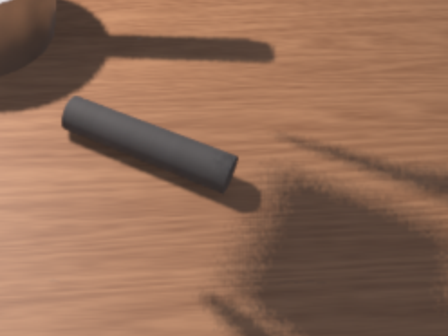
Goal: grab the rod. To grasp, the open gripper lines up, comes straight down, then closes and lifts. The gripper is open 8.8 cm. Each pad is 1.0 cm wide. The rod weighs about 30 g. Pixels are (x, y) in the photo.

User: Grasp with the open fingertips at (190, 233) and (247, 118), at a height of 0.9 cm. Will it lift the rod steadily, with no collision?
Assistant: Yes.
